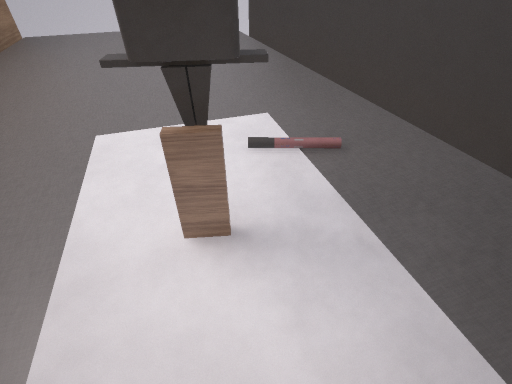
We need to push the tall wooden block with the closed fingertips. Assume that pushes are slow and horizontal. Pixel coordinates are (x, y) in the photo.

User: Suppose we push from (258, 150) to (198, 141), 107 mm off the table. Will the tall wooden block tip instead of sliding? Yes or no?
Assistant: Yes
